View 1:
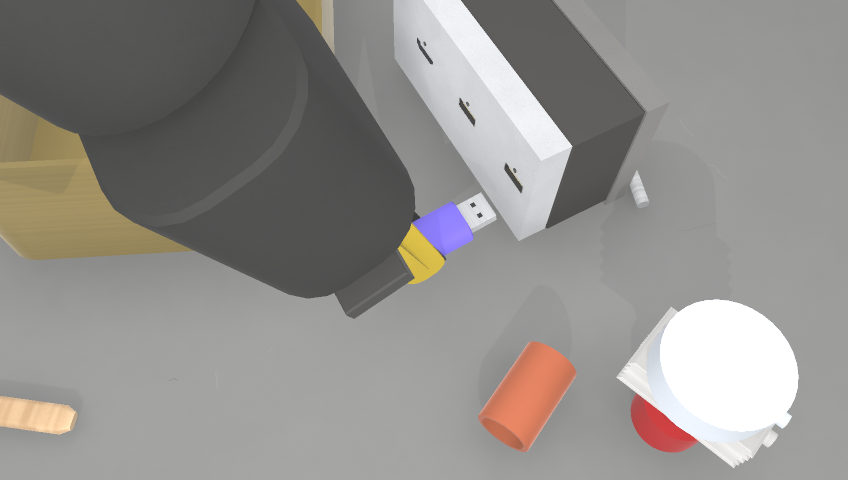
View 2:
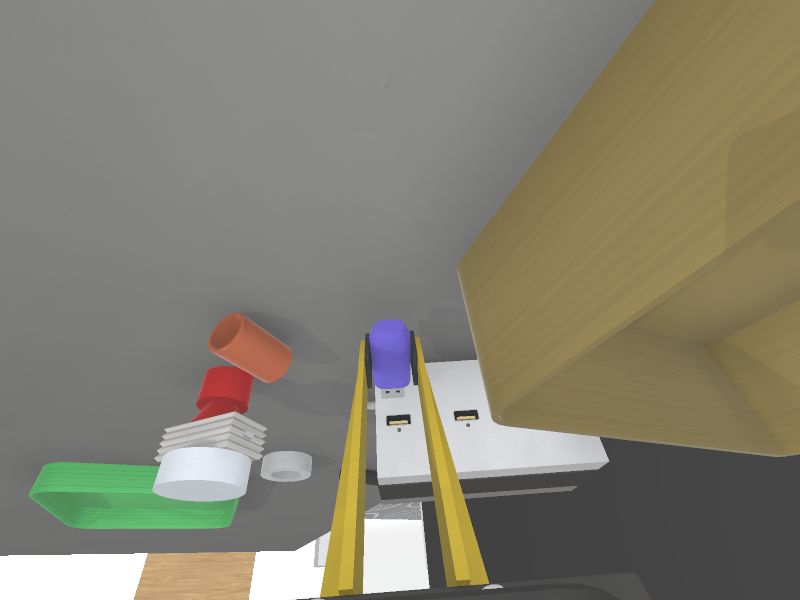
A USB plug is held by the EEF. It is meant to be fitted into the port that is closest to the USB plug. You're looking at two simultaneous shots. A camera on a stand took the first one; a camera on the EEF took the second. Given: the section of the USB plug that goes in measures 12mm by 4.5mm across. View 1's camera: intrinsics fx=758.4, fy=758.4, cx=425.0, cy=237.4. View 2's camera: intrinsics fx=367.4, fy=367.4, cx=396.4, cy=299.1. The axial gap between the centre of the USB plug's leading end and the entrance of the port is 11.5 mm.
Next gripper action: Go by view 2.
Swing the USB plug's tail end 8 degrees toward the viewer, pivoting on its tip. Move the USB plug 2.3 mm to the right and 9.2 mm toward the viewer. Then push it straight in.
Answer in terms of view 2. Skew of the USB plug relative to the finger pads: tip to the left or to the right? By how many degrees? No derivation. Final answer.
0 degrees
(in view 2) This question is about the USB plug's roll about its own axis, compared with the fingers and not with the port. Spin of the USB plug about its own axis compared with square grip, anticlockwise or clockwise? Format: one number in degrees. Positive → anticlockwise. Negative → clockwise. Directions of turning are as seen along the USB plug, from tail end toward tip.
0
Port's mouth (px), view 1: (513, 177)
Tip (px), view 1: (489, 205)
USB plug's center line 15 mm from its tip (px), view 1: (456, 223)
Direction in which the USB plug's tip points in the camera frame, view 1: [0.87, -0.48, 0.11]
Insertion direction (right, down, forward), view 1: [0.88, -0.42, 0.24]
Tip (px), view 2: (392, 394)
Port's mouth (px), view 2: (398, 419)
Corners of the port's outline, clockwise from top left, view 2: (386, 415), (410, 414), (410, 423), (386, 425)
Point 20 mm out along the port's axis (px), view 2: (397, 403)
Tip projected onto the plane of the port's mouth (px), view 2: (393, 403)
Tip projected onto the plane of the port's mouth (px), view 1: (513, 194)
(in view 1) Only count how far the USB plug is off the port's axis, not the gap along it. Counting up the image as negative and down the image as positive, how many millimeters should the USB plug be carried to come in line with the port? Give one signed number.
-5.9 mm
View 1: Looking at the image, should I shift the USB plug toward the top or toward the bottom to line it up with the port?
Shift it toward the top of the image.
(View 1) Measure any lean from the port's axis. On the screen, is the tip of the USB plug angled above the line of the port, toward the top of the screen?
Yes
